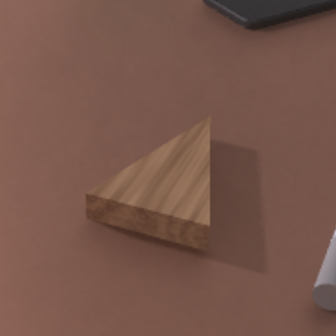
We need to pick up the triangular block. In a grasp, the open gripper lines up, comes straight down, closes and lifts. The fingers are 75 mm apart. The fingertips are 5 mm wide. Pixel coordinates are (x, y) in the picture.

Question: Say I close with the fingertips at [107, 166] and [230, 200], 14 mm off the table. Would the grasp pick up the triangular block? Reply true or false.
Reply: true
